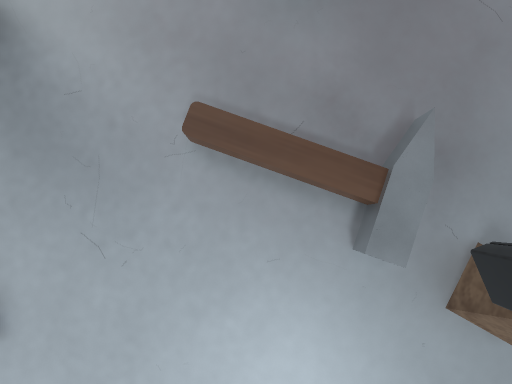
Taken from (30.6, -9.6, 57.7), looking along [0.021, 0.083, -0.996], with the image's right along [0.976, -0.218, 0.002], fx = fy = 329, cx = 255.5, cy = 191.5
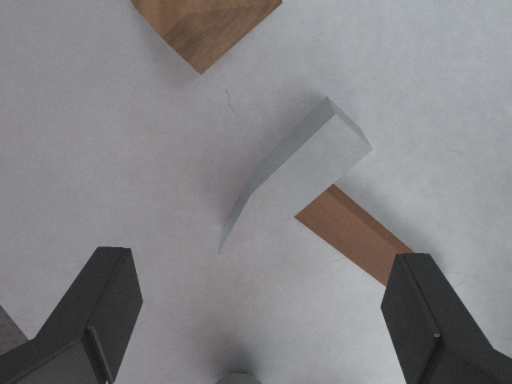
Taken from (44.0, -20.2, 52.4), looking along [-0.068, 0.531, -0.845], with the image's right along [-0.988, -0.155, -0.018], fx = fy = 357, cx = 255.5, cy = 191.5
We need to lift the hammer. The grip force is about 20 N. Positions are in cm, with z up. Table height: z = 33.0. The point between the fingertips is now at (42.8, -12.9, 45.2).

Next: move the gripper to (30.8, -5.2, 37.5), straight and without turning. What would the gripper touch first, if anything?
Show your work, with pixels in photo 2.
Path of the gripper's tip: (262, 278) to (439, 298)
Height above the table: 12.2 cm to 4.5 cm
Nothing is in the way.
Answer: Nothing

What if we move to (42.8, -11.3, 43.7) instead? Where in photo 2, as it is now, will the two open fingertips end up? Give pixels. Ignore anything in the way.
(151, 276) and (357, 281)

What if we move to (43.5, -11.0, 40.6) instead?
(156, 224) and (323, 228)

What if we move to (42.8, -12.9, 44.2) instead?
(147, 251) and (377, 255)

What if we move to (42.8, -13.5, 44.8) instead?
(144, 250) and (391, 255)

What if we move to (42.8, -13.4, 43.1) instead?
(156, 217) and (373, 222)

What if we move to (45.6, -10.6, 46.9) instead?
(17, 370) and (276, 376)

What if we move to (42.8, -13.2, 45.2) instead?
(137, 269) and (390, 274)
